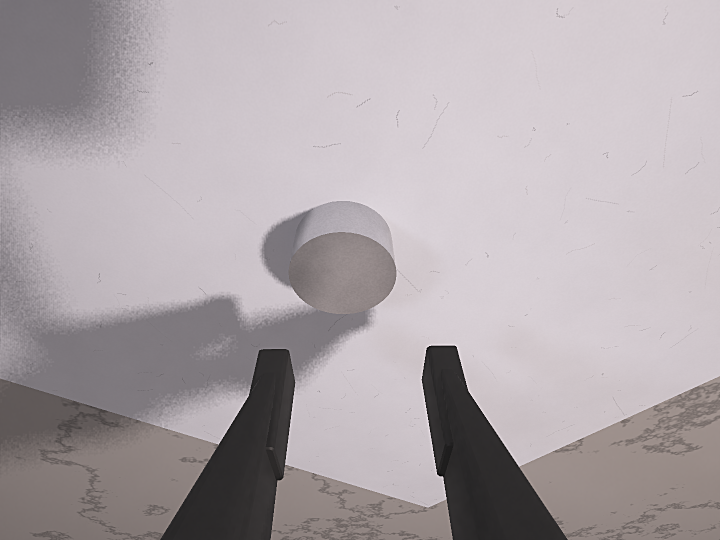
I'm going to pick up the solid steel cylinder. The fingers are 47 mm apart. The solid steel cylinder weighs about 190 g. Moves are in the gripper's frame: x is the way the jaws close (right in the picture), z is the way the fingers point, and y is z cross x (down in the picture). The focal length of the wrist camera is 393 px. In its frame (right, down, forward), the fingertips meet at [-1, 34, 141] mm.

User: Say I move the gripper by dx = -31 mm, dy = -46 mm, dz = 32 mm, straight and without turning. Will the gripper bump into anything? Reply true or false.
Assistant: true

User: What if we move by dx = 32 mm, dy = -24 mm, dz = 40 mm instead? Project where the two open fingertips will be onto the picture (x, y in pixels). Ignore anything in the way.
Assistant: [378, 245] and [496, 243]

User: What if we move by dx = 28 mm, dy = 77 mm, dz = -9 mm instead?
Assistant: [371, 481] and [471, 479]
